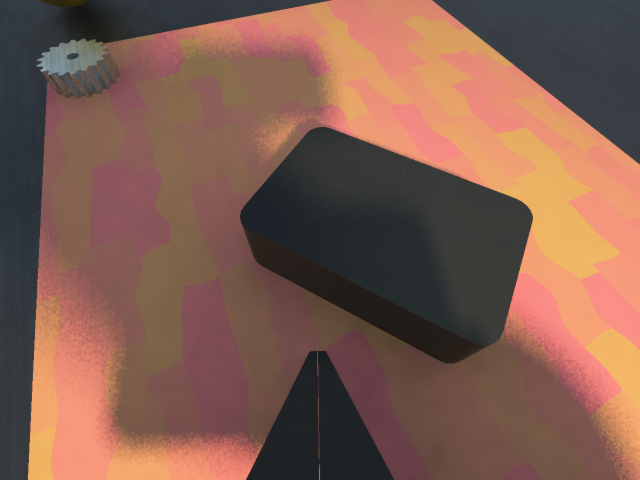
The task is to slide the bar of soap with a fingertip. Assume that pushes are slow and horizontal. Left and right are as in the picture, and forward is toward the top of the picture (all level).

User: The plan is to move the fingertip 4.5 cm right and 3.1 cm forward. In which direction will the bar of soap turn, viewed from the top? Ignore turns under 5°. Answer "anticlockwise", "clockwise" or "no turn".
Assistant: anticlockwise
